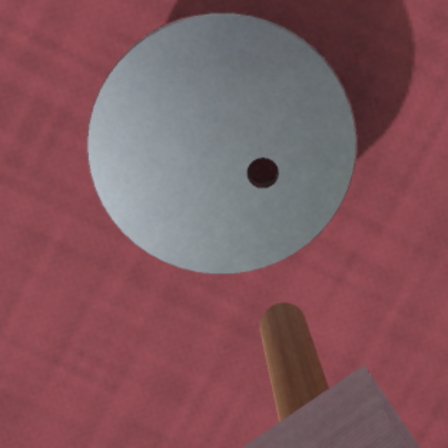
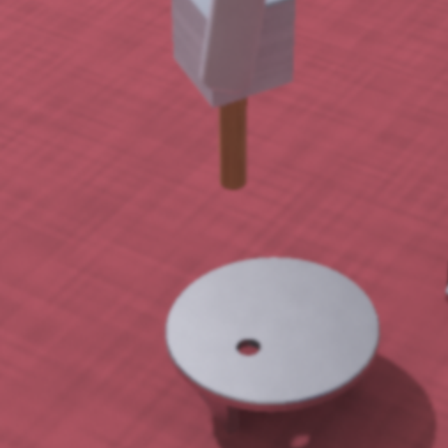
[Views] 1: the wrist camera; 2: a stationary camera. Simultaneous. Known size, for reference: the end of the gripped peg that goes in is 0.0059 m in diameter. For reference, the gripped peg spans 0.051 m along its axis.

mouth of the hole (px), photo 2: [248, 347]
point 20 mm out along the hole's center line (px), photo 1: [266, 214]
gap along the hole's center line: 50 mm
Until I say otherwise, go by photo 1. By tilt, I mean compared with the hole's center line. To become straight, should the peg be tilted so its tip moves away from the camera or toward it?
It should be tilted so its tip moves toward the camera.
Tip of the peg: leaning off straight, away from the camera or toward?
Away
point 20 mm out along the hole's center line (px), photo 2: [246, 283]
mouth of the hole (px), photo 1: [262, 173]
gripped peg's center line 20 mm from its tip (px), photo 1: [310, 426]
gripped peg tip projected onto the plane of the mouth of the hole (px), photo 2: [240, 350]
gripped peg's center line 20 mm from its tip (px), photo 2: [233, 109]
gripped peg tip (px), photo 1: [283, 325]
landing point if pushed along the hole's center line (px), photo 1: [269, 182]
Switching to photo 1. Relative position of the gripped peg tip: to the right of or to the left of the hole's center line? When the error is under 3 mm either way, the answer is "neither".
neither
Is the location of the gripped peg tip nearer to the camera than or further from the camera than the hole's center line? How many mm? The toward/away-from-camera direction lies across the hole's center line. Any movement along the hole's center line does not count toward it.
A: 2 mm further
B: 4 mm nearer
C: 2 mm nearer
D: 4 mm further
A
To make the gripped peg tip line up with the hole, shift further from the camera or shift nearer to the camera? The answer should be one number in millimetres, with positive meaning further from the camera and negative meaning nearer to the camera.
-2
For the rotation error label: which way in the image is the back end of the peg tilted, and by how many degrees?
Right, 5°
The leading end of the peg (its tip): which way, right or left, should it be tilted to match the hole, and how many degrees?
Right, 5°
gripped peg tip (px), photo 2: [233, 181]
